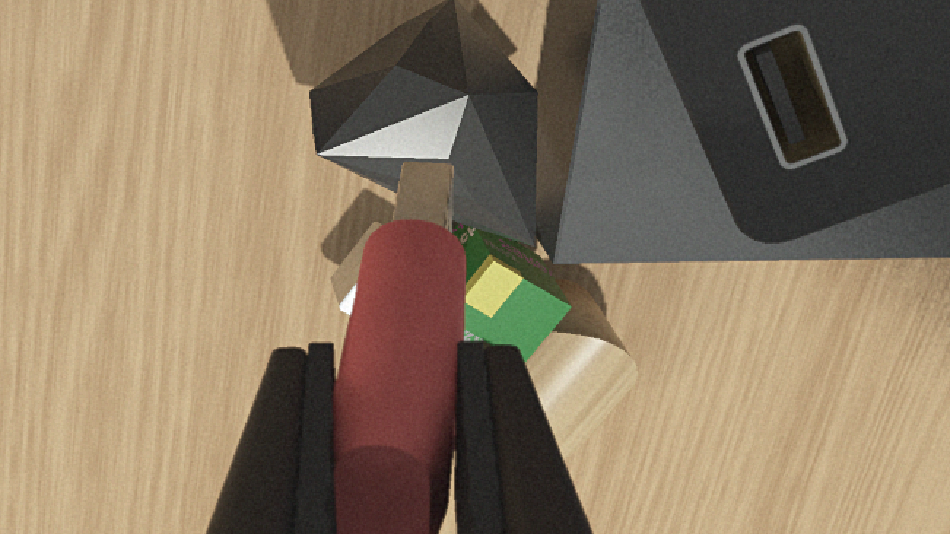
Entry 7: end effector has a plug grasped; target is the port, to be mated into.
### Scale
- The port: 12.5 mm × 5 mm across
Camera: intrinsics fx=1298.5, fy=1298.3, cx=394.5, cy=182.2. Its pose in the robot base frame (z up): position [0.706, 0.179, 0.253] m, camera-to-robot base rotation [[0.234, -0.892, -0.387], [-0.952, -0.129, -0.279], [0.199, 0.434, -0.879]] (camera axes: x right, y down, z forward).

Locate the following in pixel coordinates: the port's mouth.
(793, 99)
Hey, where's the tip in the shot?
(427, 216)
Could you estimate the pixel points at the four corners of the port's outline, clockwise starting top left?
(742, 51), (799, 27), (842, 145), (787, 165)
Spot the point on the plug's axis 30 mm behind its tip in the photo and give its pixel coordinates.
(390, 461)
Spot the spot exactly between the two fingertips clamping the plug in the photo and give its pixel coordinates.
(396, 417)
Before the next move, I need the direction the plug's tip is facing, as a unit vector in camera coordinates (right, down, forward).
[0.11, -0.56, 0.82]
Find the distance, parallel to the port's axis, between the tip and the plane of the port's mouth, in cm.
0.1 cm
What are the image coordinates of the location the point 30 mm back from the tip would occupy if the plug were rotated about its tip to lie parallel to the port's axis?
(422, 453)
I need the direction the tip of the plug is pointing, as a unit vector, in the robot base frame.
[0.21, -0.26, -0.94]
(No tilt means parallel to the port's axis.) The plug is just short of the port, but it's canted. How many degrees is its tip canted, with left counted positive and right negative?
-5°
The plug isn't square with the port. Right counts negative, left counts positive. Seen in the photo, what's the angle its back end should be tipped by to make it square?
-5°
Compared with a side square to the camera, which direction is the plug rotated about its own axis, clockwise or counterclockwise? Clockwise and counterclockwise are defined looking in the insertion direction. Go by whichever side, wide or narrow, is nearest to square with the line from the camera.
Counterclockwise
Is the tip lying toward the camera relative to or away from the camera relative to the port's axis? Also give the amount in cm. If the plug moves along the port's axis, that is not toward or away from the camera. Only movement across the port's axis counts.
Away, 0.4 cm
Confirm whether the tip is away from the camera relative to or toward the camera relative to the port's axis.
Away
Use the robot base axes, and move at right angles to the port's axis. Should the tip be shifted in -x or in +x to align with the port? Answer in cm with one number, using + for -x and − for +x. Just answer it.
-1.9
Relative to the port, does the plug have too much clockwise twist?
Yes.
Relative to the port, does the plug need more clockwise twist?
No.
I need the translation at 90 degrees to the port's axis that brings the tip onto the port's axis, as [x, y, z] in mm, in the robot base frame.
[18.6, -26.2, 8.5]
